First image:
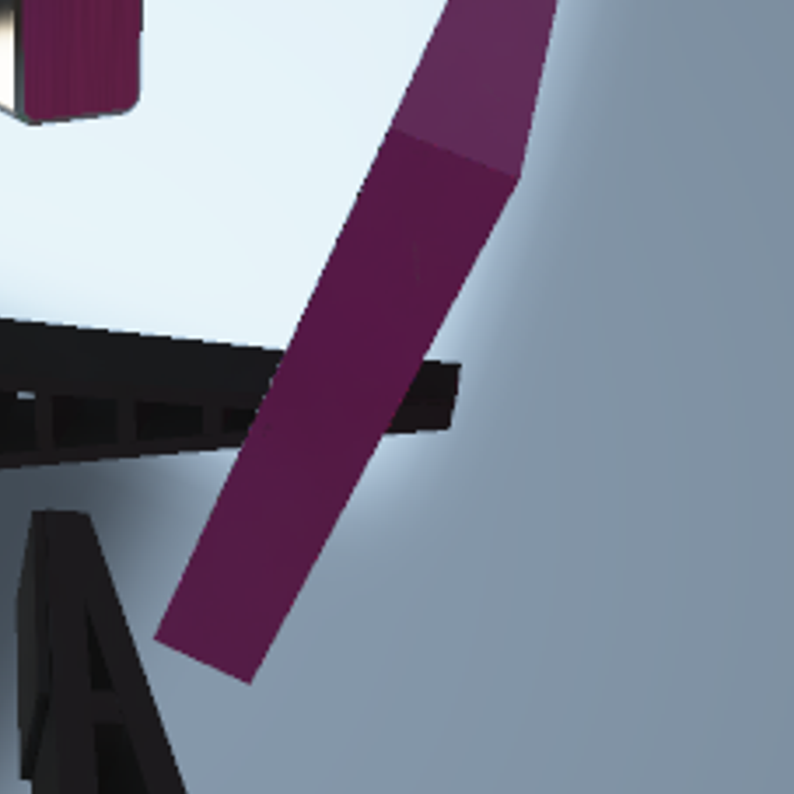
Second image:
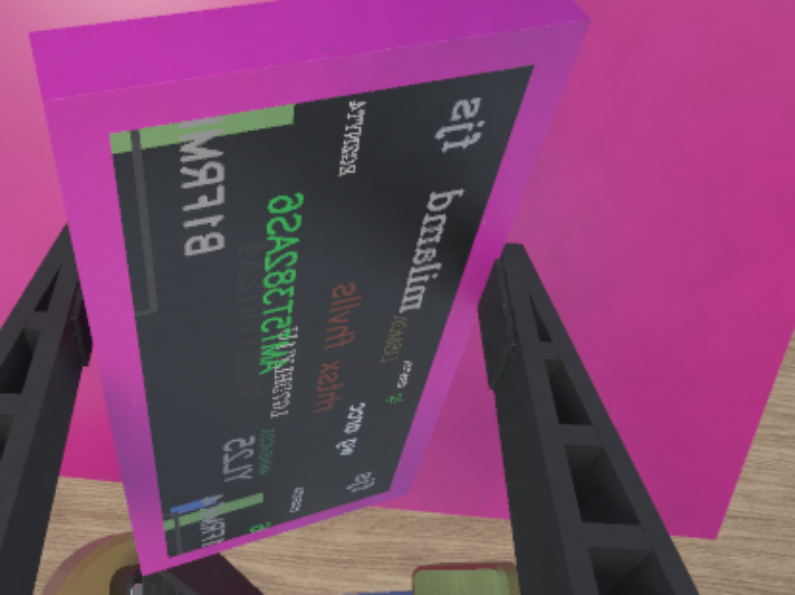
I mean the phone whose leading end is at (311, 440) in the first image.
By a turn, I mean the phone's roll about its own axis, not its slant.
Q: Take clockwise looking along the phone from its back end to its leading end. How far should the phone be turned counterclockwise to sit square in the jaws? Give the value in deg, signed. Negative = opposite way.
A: -20
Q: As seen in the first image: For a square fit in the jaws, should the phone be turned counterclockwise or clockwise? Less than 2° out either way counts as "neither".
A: Counterclockwise
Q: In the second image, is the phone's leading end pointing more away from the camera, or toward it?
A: Away
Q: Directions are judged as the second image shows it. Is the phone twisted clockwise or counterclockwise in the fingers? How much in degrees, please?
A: Counterclockwise, 20°
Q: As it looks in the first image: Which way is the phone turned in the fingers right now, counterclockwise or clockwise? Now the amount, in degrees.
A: Clockwise, 20°
